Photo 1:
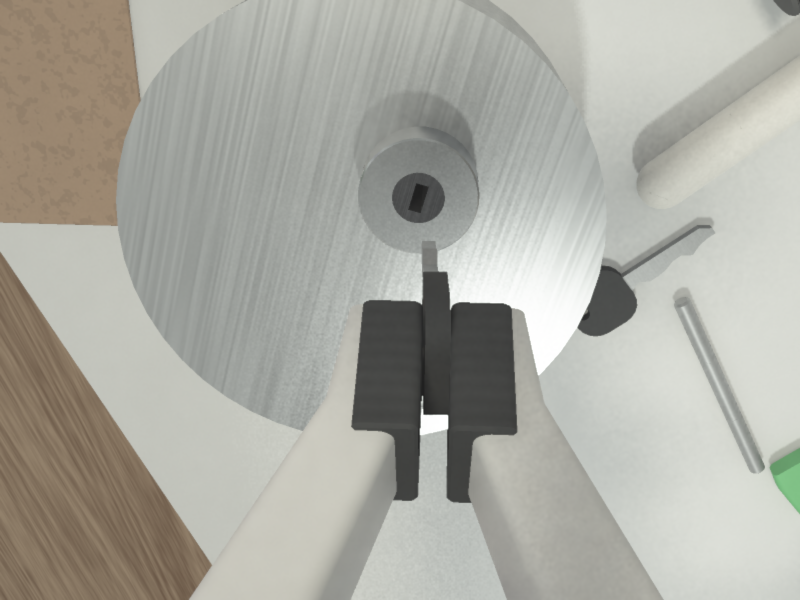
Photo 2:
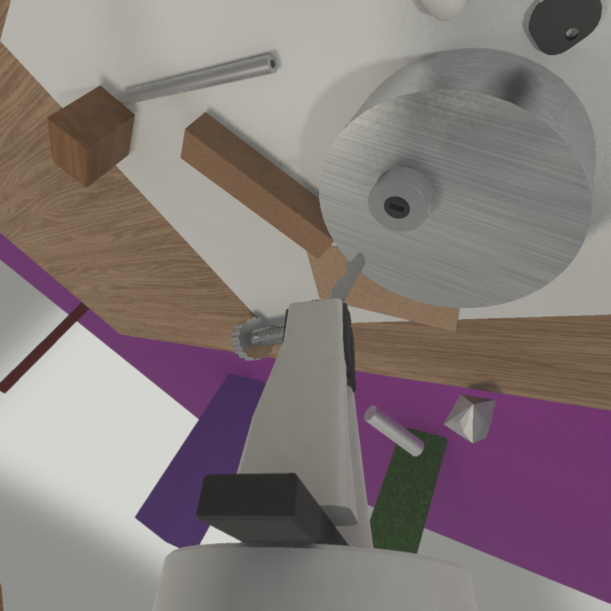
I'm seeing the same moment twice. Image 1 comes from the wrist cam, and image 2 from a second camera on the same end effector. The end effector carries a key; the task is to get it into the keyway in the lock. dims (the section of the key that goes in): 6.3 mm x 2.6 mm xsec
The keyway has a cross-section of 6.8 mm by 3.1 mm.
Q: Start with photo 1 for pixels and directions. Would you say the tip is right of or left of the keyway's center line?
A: Right
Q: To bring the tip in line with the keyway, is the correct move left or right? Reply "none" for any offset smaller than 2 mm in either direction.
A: Left
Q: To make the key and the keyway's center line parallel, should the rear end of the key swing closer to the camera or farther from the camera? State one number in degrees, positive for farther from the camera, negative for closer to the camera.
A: 0
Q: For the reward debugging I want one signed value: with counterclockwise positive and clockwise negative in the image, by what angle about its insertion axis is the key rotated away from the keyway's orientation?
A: 15°
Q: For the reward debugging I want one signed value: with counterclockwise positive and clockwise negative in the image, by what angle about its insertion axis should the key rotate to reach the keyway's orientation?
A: -15°
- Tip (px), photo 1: (428, 245)
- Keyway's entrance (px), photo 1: (418, 198)
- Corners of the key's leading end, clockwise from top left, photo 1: (421, 241), (435, 241), (435, 250), (421, 250)
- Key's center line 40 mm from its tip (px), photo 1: (435, 346)
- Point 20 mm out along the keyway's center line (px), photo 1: (415, 229)
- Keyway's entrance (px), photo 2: (396, 207)
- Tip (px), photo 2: (360, 255)
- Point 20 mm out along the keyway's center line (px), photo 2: (381, 235)
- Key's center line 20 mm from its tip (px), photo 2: (341, 288)
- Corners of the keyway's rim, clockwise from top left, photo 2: (390, 202), (404, 207), (402, 212), (389, 207)
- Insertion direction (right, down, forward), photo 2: [0.44, -0.74, 0.51]
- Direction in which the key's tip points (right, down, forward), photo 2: [0.45, -0.71, 0.55]
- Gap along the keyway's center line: 36 mm
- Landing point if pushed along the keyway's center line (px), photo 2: (390, 201)
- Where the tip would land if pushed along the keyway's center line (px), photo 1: (431, 185)
